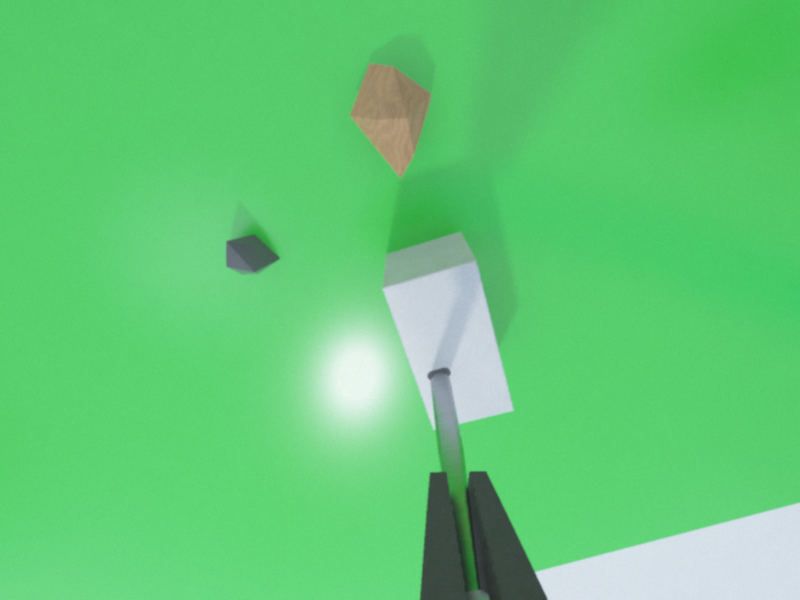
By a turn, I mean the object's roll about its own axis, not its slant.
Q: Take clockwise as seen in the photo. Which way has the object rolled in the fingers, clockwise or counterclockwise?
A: Counterclockwise
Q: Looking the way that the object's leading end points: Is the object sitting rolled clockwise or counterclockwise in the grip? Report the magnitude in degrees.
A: 16° counterclockwise
